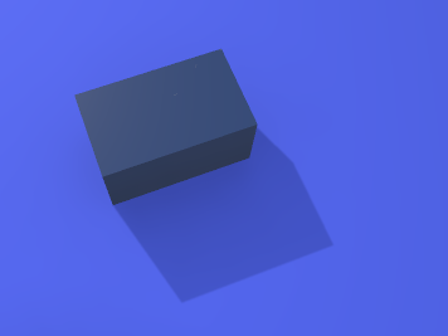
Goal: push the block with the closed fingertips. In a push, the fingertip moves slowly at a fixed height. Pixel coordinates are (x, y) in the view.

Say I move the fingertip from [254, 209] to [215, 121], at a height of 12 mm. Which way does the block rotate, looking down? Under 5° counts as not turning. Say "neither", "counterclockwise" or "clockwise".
counterclockwise
